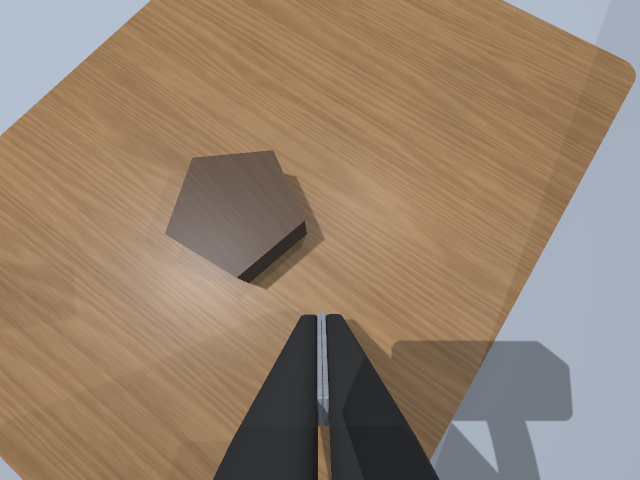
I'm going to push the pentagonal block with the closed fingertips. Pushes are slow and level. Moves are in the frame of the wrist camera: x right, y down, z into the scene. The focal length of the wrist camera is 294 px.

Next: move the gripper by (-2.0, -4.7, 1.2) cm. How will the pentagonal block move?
It slides, and turns counterclockwise by about 20° (seen from above).

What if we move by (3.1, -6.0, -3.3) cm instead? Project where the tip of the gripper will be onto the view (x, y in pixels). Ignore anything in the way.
(423, 155)
